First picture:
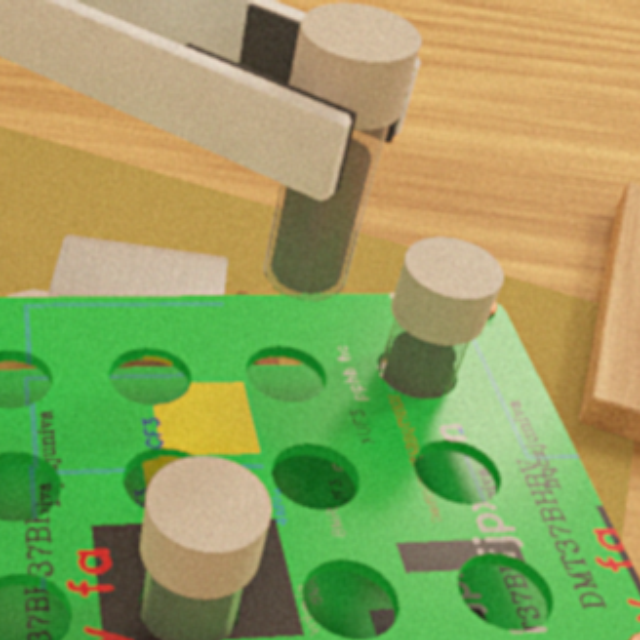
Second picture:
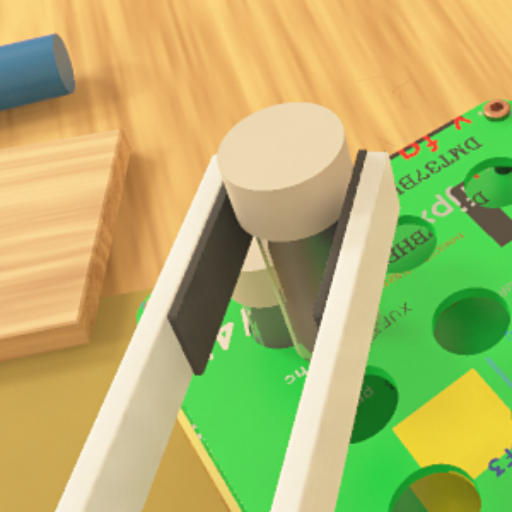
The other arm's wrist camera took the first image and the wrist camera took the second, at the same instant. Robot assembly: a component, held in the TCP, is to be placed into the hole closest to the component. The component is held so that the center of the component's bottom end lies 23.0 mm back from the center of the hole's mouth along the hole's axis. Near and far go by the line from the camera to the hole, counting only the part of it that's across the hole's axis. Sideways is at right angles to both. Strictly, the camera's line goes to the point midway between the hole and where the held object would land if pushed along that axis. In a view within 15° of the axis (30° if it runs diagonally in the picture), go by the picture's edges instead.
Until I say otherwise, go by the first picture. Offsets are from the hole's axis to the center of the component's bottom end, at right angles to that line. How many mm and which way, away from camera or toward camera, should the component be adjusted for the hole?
1.0 mm away from the camera.
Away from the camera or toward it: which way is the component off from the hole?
toward
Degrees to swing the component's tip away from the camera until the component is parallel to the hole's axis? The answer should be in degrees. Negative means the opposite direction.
0
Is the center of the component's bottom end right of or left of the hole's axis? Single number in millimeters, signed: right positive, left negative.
-0.9
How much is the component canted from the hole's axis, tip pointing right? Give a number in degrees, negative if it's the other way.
0
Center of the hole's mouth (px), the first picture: (286,373)
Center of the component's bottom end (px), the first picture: (303,277)
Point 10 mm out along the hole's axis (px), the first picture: (295,332)
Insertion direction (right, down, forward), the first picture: [-0.09, 0.67, 0.74]
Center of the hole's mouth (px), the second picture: (355,403)
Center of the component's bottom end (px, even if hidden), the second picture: (338,330)
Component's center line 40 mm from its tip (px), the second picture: (287,163)
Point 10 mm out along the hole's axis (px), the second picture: (345,372)
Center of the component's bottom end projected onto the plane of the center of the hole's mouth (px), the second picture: (361,405)
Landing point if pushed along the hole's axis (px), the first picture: (280,375)
